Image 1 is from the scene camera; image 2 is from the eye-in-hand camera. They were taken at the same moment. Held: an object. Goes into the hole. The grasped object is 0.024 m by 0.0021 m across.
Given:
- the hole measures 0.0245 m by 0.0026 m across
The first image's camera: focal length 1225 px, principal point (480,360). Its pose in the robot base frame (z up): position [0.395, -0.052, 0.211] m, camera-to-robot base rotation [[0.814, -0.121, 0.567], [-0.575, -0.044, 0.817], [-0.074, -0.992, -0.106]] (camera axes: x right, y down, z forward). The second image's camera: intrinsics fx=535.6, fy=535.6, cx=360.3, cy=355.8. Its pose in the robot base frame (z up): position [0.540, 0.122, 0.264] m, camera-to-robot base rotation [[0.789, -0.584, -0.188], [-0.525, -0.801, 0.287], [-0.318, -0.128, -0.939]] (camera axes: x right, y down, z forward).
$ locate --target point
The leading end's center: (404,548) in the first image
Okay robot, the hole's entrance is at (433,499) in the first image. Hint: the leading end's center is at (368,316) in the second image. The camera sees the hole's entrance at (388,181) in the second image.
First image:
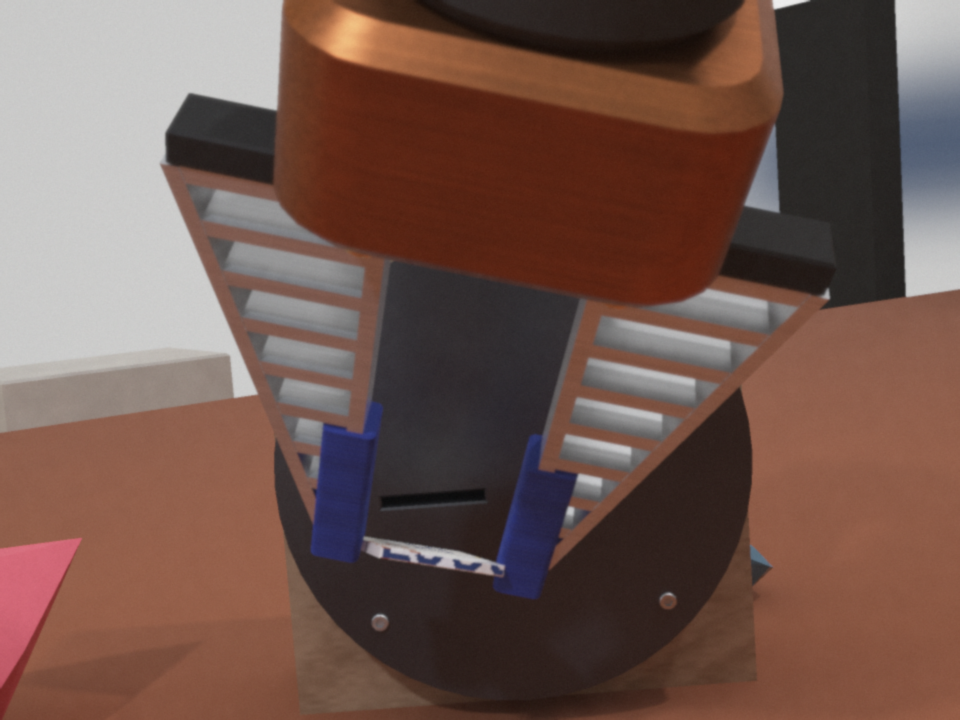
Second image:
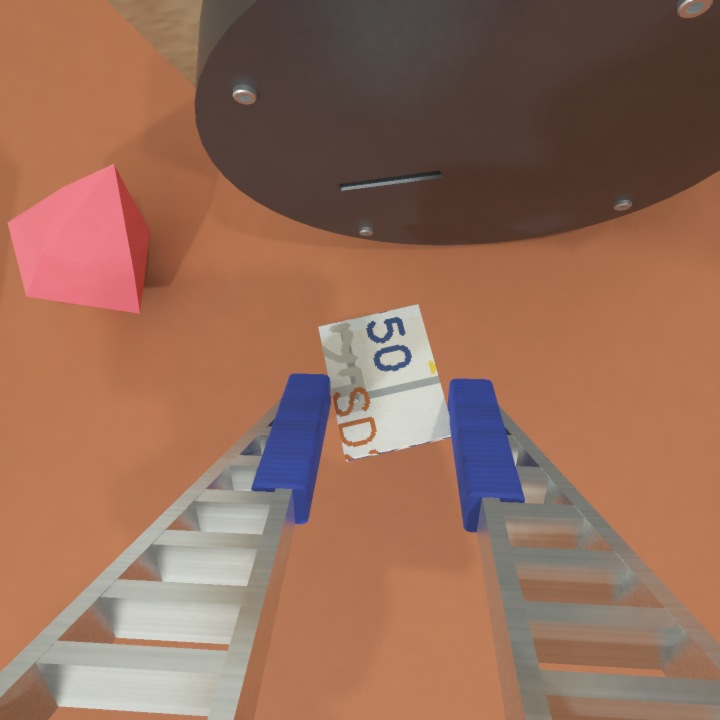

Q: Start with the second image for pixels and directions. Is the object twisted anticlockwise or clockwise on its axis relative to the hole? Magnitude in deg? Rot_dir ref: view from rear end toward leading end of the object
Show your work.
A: Across its leading end, its midline runs from (318,328) to (417,305)
Matched to the hole, that would run from (322,332) to (416,300)
So it's rolled about 16° clockwise
Answer: Clockwise, 16°
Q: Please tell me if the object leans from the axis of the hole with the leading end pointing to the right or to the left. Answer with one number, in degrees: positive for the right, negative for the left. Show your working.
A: Leading end at (368,316)
30 mm back along its center line: (398,439)
If it were straight, that would be at (366,445)
The difference has a component of 31.4 px to the right
At about 4.49 px/mm, that's 31.4 / 4.49 = 7.0 mm
Its rear end leans asin(7.0 / 30) = 13° that way, so its leading end points to the left
Answer: -13
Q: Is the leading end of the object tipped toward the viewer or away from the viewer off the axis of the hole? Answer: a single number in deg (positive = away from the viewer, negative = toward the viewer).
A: 13
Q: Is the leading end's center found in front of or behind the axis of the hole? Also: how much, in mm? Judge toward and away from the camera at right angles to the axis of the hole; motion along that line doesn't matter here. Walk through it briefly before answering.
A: The second image: leading end at (368,316), hole at (388,181)
The first image: leading end at (404,548), hole at (433,499)
Let g be the gap along the axis, d the offset away from the second image's camera, and s the offset to the right in the second image
s ≈ -4.3 mm
In the second image it looks 30.5 mm out along the axis: 0.9 g + 0.43 d + 0.01 s = 30.5
In the first image it looks 10.8 mm out along the axis: 0.22 g + 0.97 d + 0.08 s = 10.8
Solving: g = 31.9 mm, d = 4.3 mm
Answer: Behind, 4.3 mm
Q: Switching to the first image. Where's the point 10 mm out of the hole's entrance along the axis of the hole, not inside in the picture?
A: (431,509)
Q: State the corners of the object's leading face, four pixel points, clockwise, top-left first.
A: (349,534), (459,551), (457,561), (347,544)
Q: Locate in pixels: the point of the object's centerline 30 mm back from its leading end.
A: (440,560)
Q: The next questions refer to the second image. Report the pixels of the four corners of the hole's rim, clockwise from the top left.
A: (338,185), (439,171), (441,176), (342,189)
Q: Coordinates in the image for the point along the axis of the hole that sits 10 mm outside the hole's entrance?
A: (388,221)
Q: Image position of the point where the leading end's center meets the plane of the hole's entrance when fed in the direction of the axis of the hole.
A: (370,188)
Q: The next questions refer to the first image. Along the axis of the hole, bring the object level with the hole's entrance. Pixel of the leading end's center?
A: (411,513)
